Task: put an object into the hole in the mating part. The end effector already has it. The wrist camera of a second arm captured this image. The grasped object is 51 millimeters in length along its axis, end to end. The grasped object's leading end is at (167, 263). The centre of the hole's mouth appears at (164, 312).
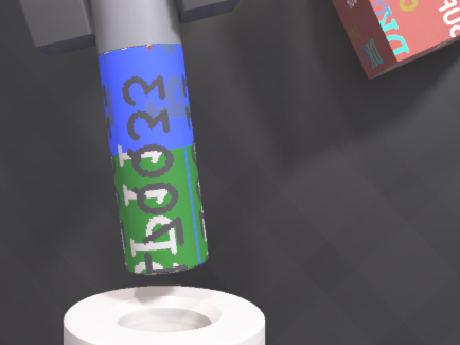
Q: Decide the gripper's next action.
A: Swing the object's rear end 7° right, pivoting on its tip. Move the object 1 mm left and 6 mm to the near side. Then push it straight in.
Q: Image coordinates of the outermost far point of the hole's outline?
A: (164, 298)
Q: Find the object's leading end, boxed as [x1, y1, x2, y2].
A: [126, 253, 208, 275]
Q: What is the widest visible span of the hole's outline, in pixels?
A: 94
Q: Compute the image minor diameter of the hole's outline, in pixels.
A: 30
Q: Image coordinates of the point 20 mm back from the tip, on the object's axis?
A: (152, 148)
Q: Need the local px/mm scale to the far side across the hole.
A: 2.0
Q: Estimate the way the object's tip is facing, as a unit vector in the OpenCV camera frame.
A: [0.13, 0.99, 0.06]
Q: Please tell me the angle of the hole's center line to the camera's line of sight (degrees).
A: 72
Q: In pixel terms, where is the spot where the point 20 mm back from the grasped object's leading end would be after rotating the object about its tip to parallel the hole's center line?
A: (167, 147)
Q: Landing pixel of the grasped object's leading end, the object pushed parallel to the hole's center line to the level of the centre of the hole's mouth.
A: (167, 301)
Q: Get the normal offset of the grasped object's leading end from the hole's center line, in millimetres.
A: 6
